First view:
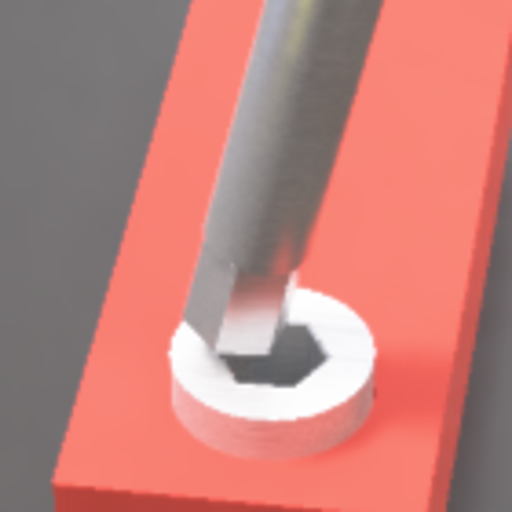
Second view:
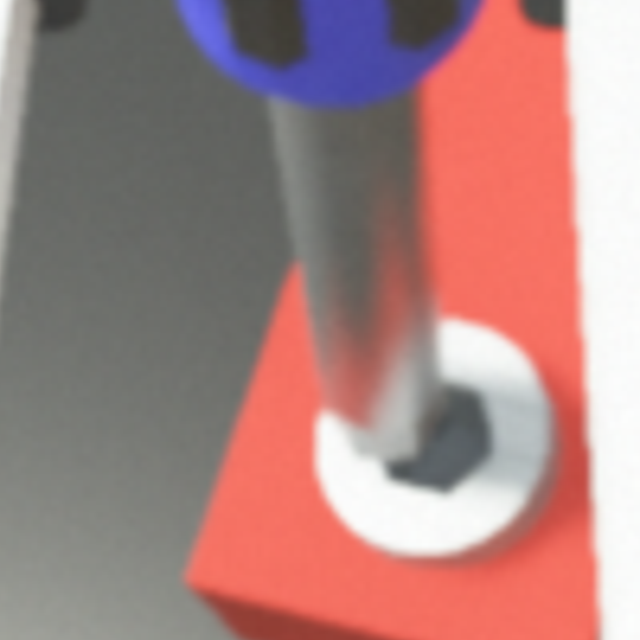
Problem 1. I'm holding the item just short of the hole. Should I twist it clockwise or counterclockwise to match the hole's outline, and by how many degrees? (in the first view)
Clockwise, 18.1 degrees.
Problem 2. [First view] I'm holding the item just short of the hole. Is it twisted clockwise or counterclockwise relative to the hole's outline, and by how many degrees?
Counterclockwise, 18.1 degrees.
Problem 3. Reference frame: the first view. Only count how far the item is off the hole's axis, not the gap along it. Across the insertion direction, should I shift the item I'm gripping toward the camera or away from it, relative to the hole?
I should shift it toward the camera.
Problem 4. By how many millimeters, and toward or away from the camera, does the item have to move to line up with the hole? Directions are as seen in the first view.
1 mm toward the camera.
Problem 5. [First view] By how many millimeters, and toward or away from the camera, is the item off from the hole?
1 mm away from the camera.
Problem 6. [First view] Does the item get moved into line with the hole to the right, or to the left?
right
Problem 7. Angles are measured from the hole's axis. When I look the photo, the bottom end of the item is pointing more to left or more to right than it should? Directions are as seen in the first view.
left
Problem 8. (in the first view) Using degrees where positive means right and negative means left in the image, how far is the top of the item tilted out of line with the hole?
12.4°
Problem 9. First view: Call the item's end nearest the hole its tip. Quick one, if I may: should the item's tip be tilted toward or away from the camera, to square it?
Toward
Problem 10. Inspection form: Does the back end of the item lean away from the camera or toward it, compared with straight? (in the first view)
The back end leans 2.9° toward the camera.
